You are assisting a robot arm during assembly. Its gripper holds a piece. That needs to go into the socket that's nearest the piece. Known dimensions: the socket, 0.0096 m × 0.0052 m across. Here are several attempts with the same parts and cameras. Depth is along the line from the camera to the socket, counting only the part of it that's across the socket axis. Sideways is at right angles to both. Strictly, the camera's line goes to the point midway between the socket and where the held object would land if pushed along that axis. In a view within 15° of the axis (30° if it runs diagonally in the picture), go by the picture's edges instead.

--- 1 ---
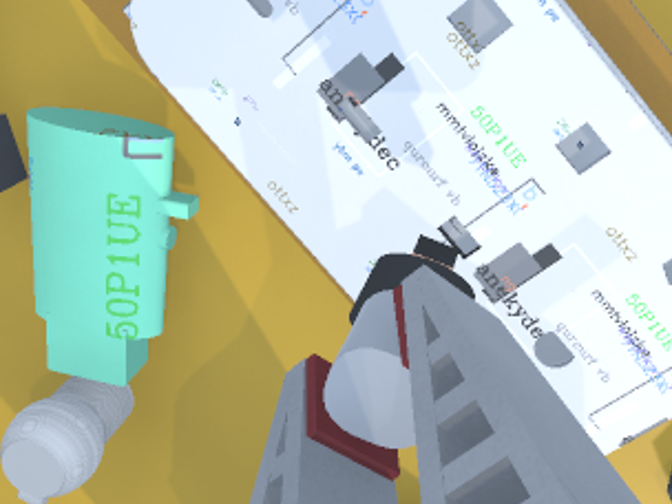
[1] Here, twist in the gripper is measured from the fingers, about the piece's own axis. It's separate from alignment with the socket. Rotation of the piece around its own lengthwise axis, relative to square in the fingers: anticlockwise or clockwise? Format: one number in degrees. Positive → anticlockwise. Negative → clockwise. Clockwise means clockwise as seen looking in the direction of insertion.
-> +28
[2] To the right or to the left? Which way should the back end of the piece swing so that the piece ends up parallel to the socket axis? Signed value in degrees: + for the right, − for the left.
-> 0
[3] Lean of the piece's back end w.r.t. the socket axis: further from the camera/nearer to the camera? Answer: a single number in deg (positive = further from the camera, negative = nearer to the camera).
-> 0

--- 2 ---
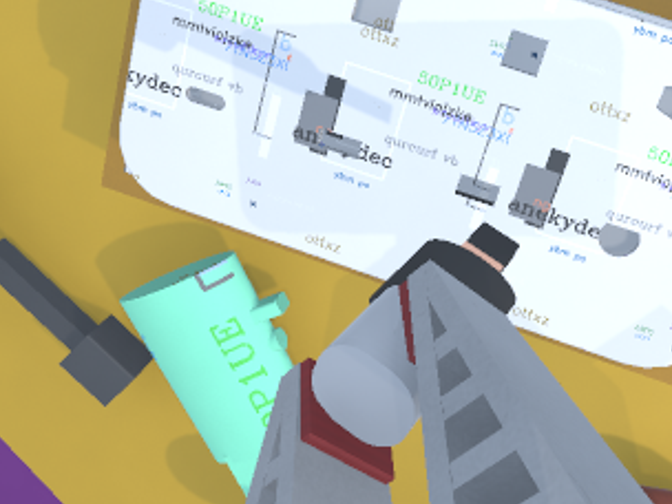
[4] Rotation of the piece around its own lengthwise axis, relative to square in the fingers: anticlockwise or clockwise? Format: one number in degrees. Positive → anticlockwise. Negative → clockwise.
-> +21
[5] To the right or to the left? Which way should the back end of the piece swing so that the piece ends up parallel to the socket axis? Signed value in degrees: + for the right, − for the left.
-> +15
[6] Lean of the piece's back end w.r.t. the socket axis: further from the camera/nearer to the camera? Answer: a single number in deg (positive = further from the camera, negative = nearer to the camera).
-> +8

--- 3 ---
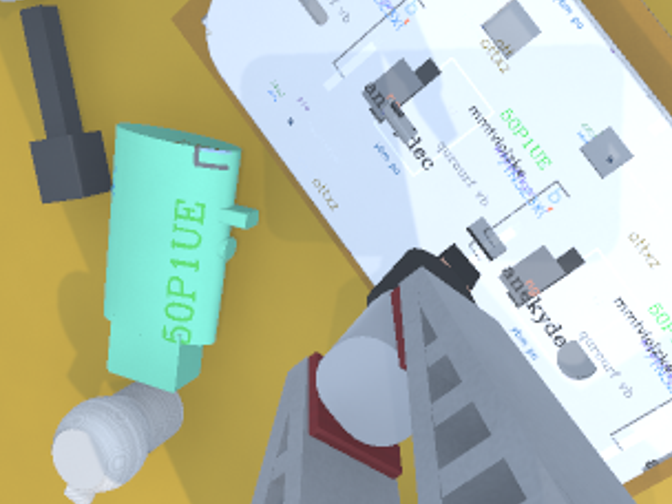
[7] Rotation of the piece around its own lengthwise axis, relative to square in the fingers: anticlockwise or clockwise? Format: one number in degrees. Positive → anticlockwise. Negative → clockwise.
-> 0
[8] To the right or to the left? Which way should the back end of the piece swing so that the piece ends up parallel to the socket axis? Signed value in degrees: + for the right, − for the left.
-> -1
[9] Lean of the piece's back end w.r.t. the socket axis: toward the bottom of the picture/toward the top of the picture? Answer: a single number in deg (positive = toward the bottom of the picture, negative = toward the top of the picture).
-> +6

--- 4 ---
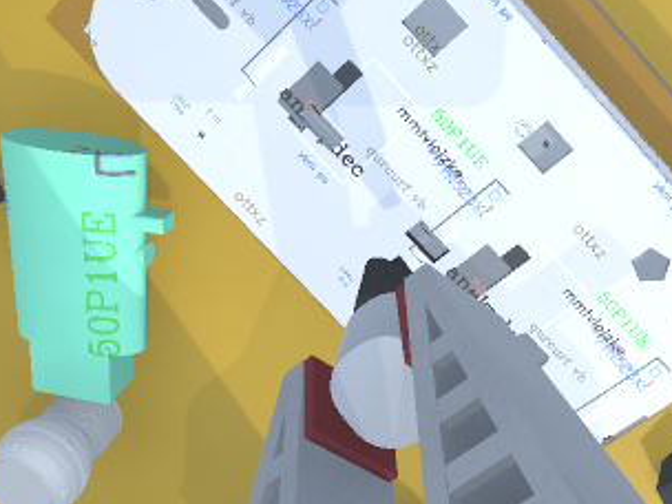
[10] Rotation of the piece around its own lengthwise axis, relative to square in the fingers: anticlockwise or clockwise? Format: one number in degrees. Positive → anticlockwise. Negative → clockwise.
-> -6
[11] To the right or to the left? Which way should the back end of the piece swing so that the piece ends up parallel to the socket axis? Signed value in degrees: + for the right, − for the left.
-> -5
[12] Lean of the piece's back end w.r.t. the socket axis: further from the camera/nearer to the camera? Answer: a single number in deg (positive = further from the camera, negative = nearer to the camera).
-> -10

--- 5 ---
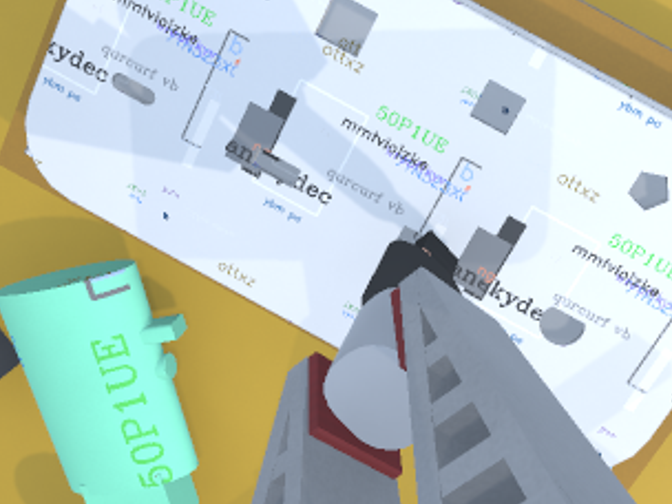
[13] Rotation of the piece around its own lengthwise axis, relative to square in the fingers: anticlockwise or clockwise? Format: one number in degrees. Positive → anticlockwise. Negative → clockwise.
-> 0
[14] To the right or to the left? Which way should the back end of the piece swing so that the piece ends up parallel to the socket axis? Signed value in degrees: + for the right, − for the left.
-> +1
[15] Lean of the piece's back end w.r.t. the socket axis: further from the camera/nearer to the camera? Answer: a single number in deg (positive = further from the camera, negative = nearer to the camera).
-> +4

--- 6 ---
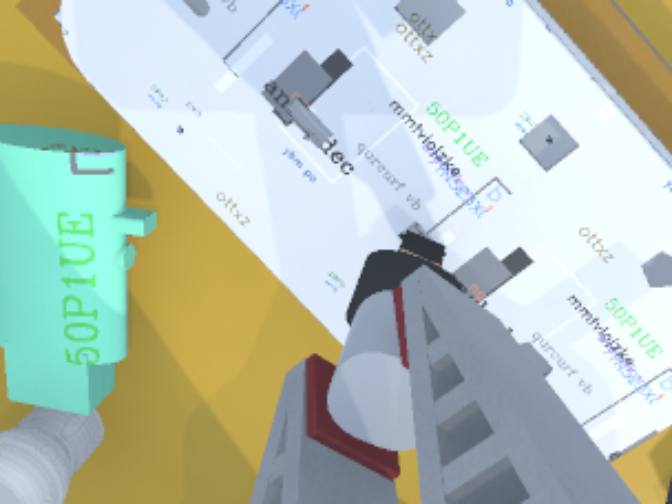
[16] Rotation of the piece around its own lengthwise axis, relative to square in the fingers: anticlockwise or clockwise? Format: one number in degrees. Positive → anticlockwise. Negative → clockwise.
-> +24
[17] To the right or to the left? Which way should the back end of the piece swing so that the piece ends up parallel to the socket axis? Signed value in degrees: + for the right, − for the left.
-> -4
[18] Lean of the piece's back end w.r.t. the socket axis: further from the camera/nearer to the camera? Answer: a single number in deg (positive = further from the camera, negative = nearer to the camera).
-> 0

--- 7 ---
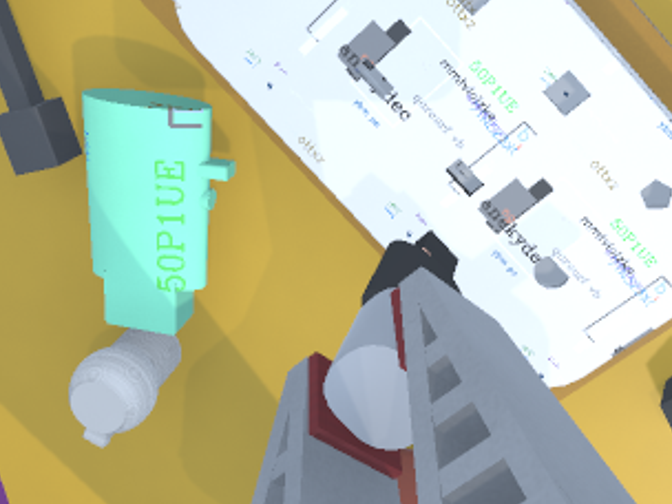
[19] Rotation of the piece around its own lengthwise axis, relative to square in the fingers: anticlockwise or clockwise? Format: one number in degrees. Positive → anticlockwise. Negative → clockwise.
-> 0
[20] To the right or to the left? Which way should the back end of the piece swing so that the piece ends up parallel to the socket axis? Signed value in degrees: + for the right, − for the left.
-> 0
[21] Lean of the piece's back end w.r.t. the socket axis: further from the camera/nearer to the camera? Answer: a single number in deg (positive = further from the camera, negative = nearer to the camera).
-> 0

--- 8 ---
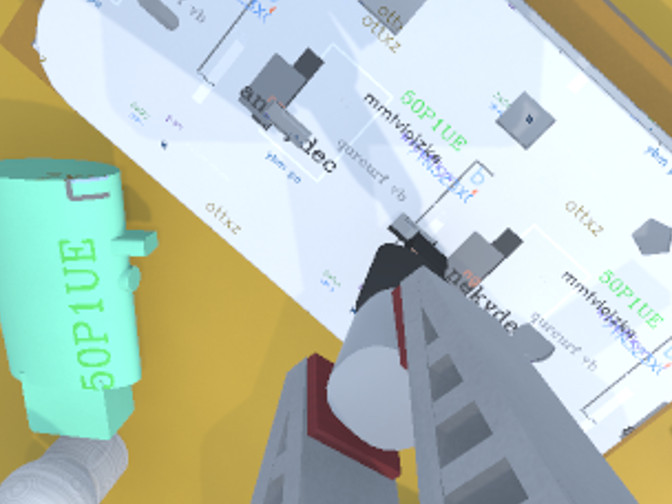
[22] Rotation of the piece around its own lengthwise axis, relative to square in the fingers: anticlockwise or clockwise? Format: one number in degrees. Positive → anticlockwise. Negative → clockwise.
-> +4
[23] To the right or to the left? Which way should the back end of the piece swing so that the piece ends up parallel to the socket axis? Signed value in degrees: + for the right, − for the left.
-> -3
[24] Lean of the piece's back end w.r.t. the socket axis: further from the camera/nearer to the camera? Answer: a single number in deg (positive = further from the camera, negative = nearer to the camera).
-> -1
